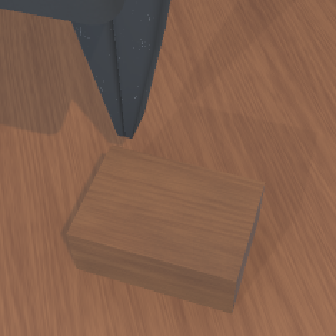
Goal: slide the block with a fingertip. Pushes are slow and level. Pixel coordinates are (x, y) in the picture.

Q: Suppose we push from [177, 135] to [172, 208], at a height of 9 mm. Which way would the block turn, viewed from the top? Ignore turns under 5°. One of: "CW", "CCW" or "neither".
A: neither
